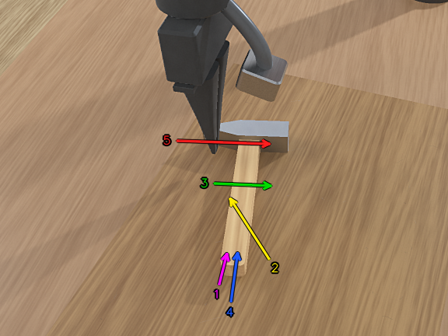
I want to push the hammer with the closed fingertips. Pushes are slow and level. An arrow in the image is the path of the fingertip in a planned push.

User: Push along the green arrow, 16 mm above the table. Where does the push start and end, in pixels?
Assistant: From [214, 183] to [270, 185]

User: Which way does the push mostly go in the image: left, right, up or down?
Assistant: right

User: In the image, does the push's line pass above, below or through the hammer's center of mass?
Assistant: Below it

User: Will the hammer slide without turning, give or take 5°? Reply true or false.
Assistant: false
